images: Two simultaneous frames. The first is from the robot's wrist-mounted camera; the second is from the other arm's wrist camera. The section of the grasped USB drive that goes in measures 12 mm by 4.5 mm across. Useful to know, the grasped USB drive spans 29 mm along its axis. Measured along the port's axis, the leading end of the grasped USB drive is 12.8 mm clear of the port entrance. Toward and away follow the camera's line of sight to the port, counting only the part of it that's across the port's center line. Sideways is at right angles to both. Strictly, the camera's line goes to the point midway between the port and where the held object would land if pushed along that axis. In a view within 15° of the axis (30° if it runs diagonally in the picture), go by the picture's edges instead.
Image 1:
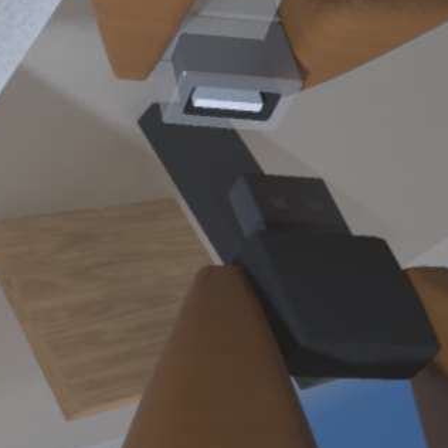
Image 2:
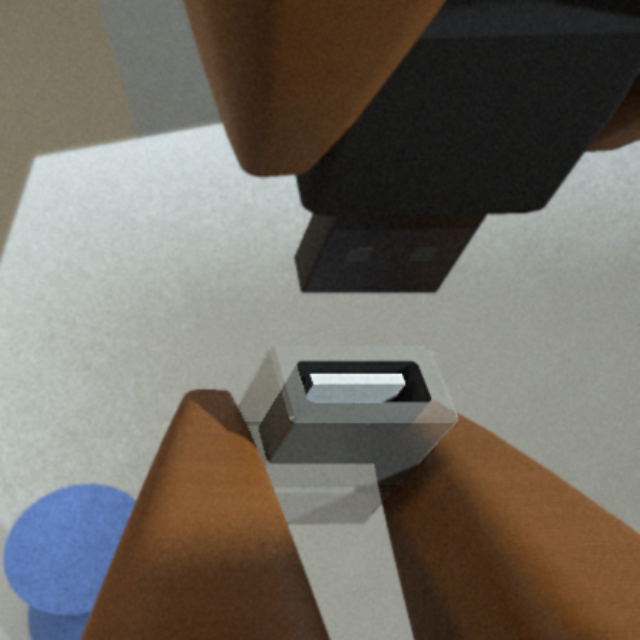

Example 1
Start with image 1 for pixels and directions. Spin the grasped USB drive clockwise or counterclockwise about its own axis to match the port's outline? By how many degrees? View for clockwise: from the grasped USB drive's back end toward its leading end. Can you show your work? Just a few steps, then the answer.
Across its leading end, its midline runs from [233, 183] to [314, 189]
Matched to the port, that would run from [232, 185] to [316, 186]
So it's rolled about 4° clockwise
Final answer: 4° counterclockwise
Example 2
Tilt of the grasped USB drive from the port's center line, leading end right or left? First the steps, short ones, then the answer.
Leading end at [274, 186]
20 mm back along its center line: [329, 299]
If it were straight, that would be at [309, 305]
The difference has a component of 21.3 px right
At about 8.96 px/mm, that's 21.3 / 8.96 = 2.4 mm
Its back end leans asin(2.4 / 20) = 7° that way, so its leading end points left
Final answer: Left
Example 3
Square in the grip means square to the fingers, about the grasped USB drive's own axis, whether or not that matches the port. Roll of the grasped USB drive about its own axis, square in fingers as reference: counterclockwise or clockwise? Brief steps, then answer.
Across its leading end, its midline runs from [233, 183] to [314, 189]
Square in the fingers, that would run from [231, 188] to [317, 183]
So it's rolled about 10° clockwise
Final answer: Clockwise
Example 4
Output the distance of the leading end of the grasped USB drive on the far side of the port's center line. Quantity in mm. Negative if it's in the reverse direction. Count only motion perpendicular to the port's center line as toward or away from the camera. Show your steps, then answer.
Image 1: leading end at [274, 186], port at [231, 104]
Image 2: leading end at [363, 275], port at [363, 381]
Let g be the gap along the axis, d the offset away from image 1's camera, and s the offset to the right in image 1
s ≈ 2.5 mm
In image 1 it looks 12.4 mm out along the axis: 0.69 g + 0.72 d - 0.01 s = 12.4
In image 2 it looks -5.4 mm across the axis (right is positive): -0.96 d - 0.29 s = -5.4
Solving: g = 12.9 mm, d = 4.9 mm
Final answer: 4.9
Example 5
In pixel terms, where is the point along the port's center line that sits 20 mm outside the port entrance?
[259, 208]
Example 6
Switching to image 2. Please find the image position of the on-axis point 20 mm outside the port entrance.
[463, 243]
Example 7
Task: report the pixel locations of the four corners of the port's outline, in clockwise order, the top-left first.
[295, 360], [416, 360], [433, 402], [308, 402]
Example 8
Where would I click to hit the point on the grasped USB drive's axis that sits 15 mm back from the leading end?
[427, 156]
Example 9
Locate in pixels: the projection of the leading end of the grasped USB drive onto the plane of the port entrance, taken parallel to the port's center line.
[311, 359]
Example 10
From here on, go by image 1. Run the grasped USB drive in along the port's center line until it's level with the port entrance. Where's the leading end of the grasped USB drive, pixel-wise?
[255, 121]
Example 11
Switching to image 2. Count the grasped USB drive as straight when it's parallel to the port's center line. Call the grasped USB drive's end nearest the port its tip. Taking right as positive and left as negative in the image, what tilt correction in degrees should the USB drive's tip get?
-2°
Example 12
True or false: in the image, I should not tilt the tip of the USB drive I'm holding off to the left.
False
